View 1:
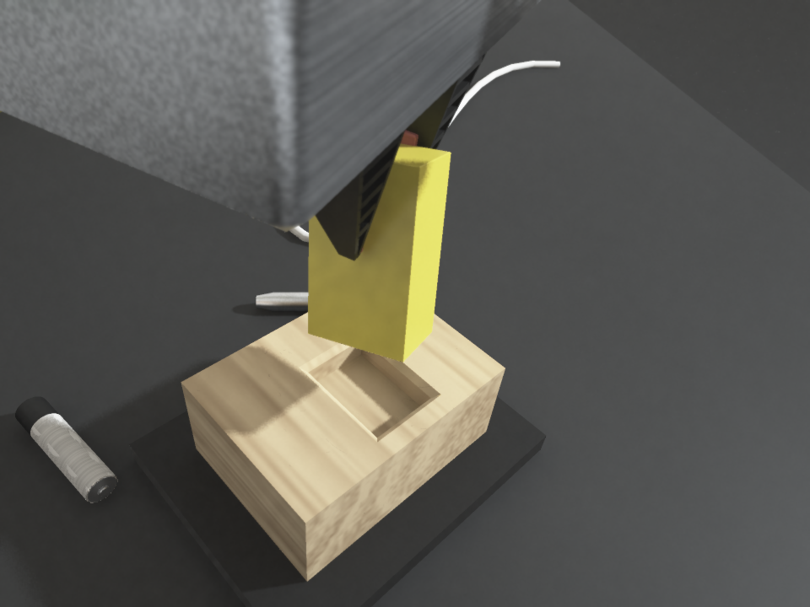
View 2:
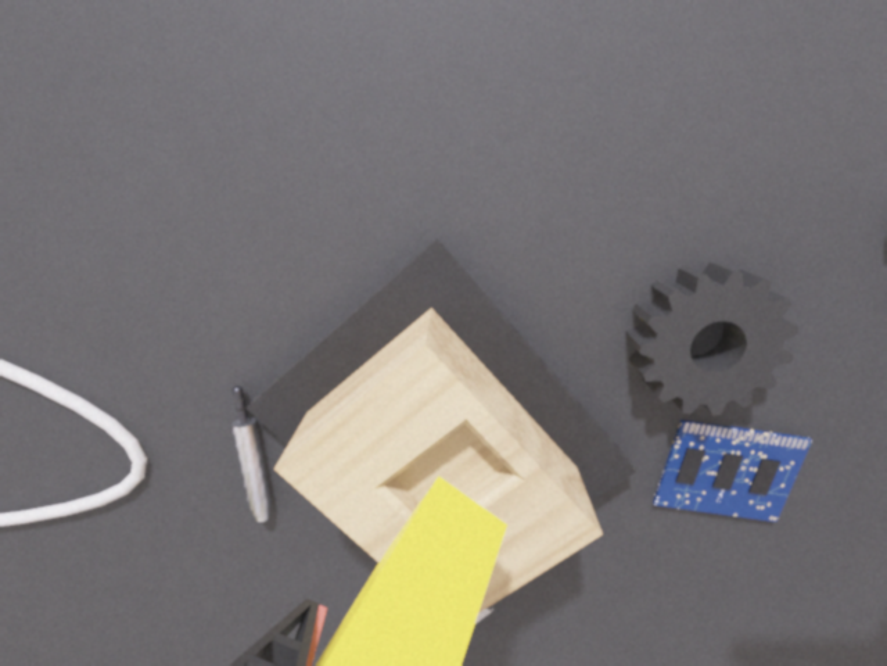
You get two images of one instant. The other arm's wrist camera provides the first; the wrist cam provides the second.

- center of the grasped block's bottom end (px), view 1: (370, 333)
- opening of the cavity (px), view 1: (369, 380)
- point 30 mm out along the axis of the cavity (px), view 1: (375, 309)
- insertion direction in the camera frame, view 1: [-0.09, 0.72, 0.69]
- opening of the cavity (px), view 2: (448, 484)
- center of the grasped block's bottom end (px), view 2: (445, 536)
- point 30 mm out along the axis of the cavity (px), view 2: (446, 564)
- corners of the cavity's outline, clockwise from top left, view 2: (383, 489), (465, 427), (515, 479), (433, 537)
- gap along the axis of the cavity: 20.1 mm
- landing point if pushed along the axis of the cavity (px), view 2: (446, 486)
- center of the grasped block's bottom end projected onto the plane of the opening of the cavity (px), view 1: (367, 379)

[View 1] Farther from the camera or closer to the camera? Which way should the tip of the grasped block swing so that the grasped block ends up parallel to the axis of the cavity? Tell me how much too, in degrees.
18 deg farther

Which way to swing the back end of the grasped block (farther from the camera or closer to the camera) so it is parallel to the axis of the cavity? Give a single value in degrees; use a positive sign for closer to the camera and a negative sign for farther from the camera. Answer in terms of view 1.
18

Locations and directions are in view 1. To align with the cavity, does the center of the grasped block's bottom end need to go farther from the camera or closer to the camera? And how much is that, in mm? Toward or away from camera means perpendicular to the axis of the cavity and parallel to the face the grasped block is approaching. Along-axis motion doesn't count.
0.6 mm closer

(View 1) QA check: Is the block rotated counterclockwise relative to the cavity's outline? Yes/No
Yes

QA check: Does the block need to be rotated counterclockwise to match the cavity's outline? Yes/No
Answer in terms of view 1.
No

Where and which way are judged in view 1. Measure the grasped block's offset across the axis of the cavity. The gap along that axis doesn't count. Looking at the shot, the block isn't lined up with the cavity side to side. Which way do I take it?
Right

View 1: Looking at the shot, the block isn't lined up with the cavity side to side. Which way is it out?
Left

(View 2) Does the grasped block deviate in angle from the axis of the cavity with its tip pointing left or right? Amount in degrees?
18 deg right
